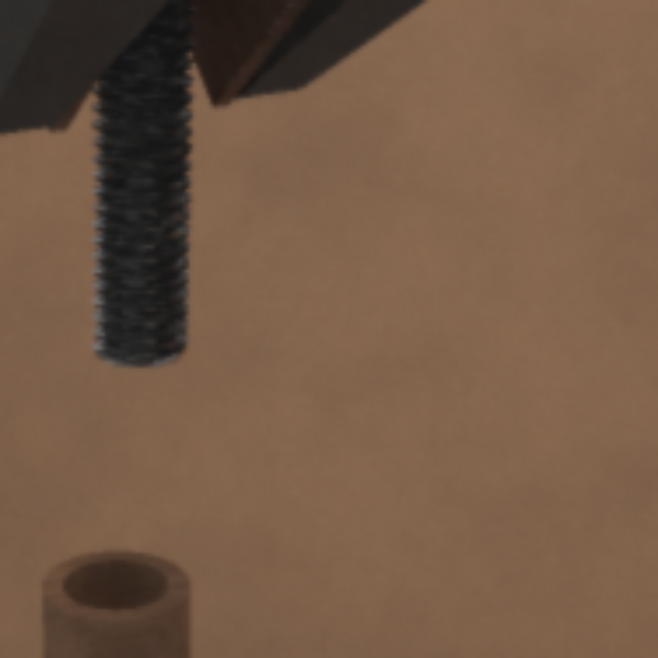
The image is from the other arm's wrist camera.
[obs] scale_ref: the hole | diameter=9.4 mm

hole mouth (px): [115, 584]
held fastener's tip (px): [140, 353]
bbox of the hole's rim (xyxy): [62, 560, 169, 610]
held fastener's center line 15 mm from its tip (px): [142, 169]
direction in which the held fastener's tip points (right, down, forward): [0.03, 0.88, 0.47]
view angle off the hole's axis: 62°
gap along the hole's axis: 21 mm
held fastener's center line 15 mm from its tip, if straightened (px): [139, 170]
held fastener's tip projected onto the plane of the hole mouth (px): [140, 578]

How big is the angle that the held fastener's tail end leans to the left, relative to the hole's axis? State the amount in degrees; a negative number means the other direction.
-1

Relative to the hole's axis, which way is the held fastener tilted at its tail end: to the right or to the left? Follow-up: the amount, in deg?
1° right

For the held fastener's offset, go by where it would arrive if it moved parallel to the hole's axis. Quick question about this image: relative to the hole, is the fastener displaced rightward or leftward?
It's displaced rightward.

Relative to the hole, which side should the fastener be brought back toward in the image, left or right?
Left

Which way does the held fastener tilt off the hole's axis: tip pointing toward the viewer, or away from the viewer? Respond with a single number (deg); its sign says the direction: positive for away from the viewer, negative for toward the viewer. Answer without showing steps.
0
